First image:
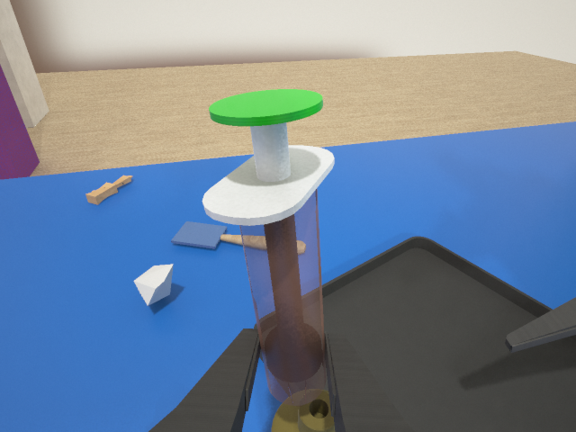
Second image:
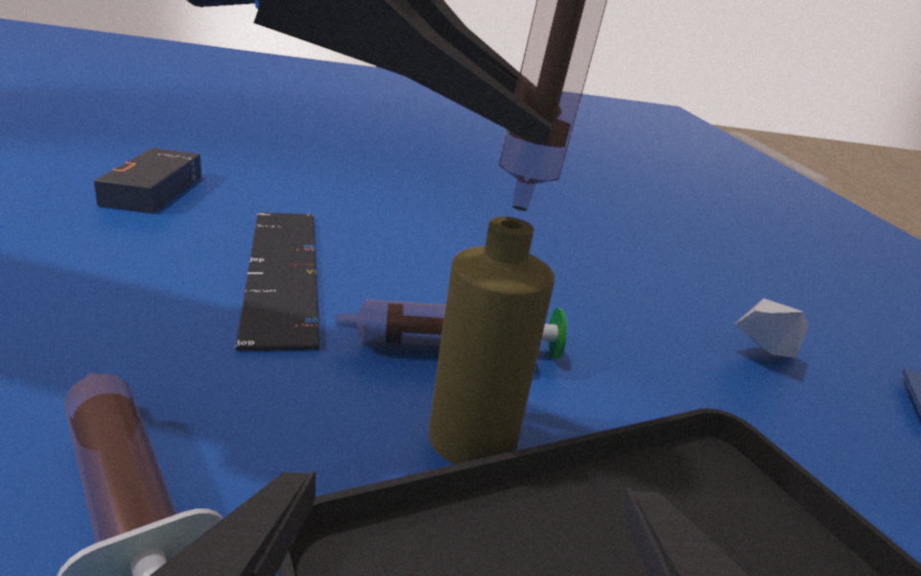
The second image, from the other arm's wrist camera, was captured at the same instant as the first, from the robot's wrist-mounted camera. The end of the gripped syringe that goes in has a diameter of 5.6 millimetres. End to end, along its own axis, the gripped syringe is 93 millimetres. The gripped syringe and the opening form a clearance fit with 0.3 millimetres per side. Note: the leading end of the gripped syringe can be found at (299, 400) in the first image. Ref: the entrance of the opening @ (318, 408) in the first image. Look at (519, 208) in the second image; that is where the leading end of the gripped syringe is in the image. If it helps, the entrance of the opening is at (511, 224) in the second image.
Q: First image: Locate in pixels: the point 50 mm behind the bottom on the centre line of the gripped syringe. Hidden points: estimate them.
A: (285, 277)

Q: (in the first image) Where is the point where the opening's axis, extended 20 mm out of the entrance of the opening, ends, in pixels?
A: (322, 370)

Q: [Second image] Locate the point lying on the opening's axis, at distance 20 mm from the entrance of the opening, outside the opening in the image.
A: (524, 156)

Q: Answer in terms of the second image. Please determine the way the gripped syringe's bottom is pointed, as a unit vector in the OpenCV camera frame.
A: [-0.20, 0.90, 0.38]

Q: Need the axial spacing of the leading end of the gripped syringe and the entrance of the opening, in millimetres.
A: 3.0 mm

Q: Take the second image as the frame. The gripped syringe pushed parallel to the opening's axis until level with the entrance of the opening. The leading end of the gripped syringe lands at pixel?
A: (518, 217)

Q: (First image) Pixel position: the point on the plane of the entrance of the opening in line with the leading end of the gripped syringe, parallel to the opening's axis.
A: (298, 405)

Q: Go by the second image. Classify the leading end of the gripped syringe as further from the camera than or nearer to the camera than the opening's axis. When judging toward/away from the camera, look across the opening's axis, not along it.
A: further

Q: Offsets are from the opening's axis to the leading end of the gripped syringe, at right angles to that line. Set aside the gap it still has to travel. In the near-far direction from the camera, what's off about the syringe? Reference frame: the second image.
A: It's too far from the camera.

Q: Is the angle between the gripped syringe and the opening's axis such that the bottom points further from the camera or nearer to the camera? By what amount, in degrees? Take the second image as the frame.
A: nearer, 5°
